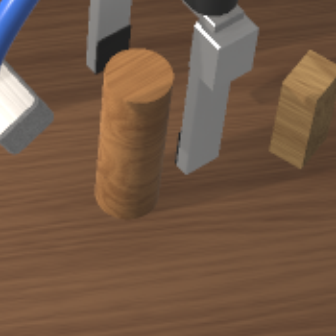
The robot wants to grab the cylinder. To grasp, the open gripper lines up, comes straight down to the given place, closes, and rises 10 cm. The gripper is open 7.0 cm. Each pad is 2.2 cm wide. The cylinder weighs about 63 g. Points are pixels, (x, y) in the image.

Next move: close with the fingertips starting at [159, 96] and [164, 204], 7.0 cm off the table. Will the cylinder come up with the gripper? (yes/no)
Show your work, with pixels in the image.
Way in: a finger hits the cylinder at [143, 54].
Answer: no
